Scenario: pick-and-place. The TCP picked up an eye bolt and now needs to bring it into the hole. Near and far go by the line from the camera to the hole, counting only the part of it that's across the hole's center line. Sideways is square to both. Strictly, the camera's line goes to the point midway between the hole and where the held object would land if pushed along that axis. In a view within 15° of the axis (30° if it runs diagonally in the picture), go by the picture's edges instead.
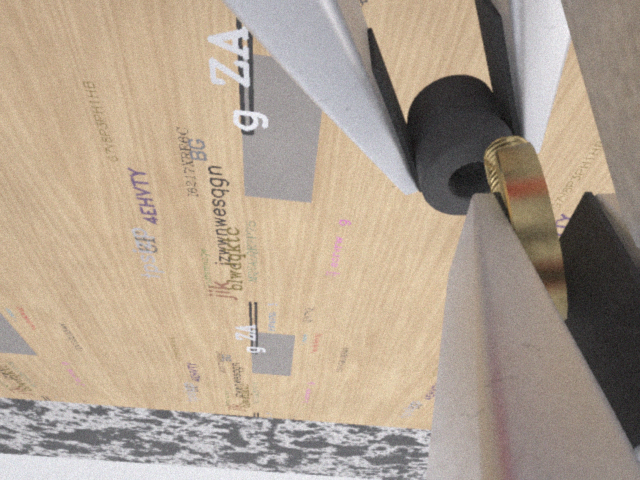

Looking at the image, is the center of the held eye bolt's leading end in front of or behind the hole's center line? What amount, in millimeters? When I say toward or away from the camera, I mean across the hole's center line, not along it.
4.7 mm in front

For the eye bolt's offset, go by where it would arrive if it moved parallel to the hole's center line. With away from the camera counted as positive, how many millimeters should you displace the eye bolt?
4.7 mm

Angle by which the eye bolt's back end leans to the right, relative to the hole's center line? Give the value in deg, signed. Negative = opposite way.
-6

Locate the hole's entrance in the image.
(472, 181)

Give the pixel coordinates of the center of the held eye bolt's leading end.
(506, 153)

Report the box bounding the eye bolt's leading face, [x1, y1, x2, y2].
[483, 135, 530, 169]

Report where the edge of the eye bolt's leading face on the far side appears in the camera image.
(511, 168)

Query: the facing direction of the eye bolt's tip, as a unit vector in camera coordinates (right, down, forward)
[0.10, -0.76, 0.64]

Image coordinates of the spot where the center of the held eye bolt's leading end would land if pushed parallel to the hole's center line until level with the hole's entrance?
(504, 148)

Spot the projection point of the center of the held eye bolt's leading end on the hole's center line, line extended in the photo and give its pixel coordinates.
(474, 186)
